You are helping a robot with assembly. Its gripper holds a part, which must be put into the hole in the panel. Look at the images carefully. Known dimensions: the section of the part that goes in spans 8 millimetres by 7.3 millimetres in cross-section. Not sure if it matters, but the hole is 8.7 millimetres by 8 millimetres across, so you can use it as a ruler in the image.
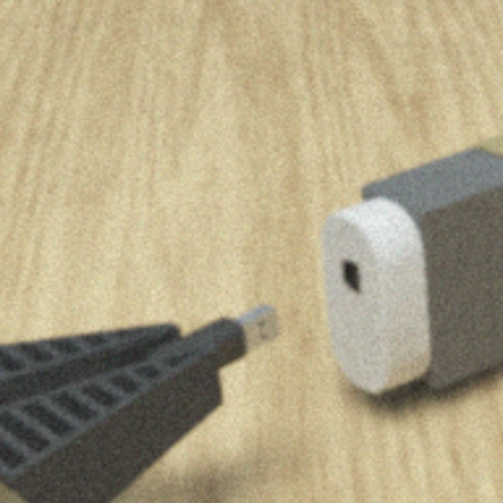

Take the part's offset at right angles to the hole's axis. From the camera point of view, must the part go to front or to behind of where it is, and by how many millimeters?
To behind, 8.7 mm
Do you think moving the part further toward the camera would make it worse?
Yes
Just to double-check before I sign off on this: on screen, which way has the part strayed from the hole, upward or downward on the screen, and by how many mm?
Downward, 2.9 mm
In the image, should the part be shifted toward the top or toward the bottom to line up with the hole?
Toward the top
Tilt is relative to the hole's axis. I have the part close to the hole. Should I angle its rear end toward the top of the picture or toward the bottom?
Top
